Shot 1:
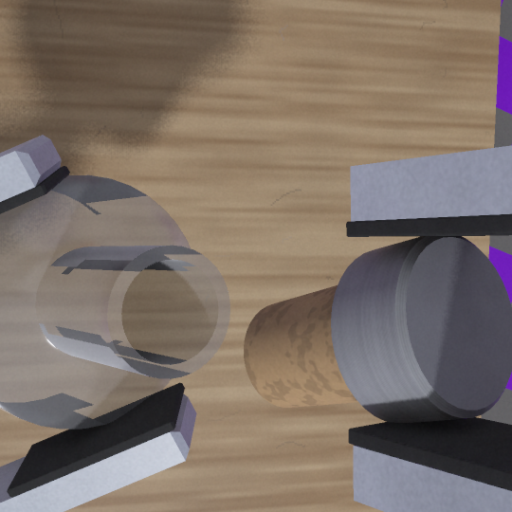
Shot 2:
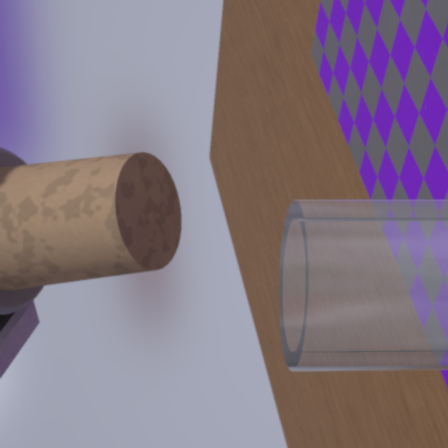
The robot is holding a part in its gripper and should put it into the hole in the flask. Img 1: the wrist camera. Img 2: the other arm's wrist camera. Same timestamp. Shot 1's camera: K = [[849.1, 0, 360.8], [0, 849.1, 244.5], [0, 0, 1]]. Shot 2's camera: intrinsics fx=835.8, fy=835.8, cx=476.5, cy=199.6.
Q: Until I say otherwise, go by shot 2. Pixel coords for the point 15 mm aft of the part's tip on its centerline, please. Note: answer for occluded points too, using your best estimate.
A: [61, 222]

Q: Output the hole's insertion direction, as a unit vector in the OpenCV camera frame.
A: [1.00, 0.00, 0.05]

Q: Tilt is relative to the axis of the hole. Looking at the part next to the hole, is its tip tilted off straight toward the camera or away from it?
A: Its tip is tilted off toward the camera.

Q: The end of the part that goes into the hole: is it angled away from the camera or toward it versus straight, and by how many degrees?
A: Toward the camera, 12°

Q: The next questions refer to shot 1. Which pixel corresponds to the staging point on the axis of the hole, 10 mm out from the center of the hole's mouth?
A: [197, 315]

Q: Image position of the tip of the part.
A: [285, 354]

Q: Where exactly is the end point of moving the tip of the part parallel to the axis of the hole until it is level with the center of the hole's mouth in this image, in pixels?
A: [220, 343]

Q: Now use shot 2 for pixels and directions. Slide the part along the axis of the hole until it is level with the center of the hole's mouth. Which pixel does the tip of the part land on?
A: [301, 211]

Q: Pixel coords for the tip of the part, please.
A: [150, 211]

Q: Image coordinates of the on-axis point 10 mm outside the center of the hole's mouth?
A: [225, 284]

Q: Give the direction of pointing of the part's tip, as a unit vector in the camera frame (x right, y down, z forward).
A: [0.98, -0.11, -0.16]

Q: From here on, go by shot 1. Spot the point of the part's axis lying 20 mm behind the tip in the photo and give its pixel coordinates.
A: [368, 339]

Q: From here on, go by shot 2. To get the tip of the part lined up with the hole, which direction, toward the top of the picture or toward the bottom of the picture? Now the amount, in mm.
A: 11 mm down

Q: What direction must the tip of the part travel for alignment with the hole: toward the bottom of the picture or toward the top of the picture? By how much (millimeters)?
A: 11 mm down

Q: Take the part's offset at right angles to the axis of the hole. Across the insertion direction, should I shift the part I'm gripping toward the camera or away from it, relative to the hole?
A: I should shift it toward the camera.

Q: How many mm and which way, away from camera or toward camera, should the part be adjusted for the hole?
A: 5 mm toward the camera.

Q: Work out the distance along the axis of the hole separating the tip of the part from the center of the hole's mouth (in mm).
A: 23

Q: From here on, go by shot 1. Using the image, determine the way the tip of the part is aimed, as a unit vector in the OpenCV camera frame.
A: [-0.70, 0.21, 0.68]

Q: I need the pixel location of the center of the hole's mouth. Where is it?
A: [171, 312]

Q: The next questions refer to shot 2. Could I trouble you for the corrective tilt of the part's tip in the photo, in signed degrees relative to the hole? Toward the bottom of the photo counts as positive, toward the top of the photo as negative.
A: +6°

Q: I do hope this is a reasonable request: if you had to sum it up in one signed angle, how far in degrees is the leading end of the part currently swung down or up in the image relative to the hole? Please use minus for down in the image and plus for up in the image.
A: +6°

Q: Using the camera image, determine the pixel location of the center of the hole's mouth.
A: [295, 284]
